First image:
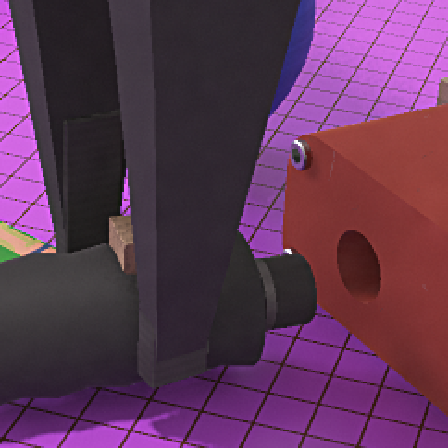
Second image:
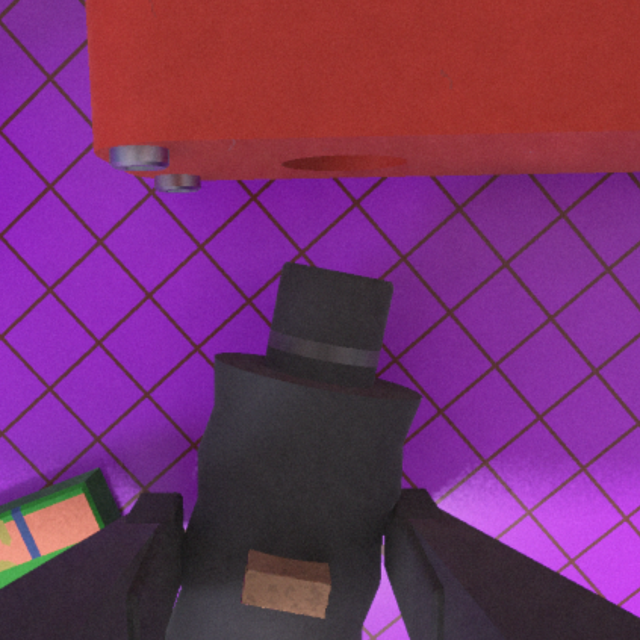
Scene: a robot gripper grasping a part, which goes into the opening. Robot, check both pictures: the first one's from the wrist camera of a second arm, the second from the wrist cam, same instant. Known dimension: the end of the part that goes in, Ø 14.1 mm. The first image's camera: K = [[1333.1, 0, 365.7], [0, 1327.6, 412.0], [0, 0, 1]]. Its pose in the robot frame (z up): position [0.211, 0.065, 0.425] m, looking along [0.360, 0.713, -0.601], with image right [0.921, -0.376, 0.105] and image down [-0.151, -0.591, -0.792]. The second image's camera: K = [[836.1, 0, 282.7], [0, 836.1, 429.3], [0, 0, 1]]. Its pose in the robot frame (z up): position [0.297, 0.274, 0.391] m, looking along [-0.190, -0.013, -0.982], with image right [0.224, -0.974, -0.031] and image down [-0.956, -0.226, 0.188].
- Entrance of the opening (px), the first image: (358, 266)
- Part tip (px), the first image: (303, 288)
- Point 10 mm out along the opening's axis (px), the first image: (317, 278)
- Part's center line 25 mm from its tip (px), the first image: (181, 306)
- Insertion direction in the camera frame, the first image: [0.80, -0.29, 0.52]
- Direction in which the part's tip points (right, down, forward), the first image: [0.91, -0.17, 0.39]
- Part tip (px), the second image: (339, 271)
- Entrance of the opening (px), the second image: (344, 163)
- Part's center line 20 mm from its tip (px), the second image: (307, 427)
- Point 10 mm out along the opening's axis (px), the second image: (344, 249)
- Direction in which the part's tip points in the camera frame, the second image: [0.19, -0.96, -0.19]
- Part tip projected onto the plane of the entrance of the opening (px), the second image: (338, 165)
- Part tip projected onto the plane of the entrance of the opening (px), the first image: (355, 273)

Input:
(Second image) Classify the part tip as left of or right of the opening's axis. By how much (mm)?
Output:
0.6 mm left

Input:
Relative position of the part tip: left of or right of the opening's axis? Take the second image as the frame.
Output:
Left

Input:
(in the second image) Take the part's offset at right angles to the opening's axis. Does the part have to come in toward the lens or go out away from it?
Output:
in

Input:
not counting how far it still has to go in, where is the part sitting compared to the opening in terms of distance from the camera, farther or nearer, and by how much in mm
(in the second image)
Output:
farther, 1.9 mm

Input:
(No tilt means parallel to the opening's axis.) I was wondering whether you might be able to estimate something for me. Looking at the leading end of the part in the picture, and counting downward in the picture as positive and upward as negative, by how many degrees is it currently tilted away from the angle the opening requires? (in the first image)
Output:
+7°

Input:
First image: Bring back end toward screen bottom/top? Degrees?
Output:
Toward screen bottom, 7°
